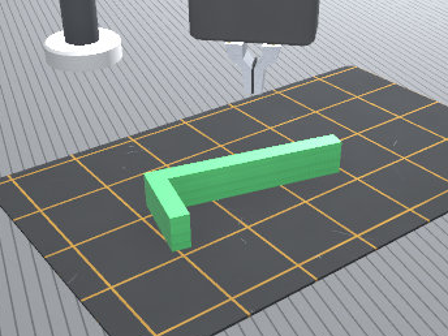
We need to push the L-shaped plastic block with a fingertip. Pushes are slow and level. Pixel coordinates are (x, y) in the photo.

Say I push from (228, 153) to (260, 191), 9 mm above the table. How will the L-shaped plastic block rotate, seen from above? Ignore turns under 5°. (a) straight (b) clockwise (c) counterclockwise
b
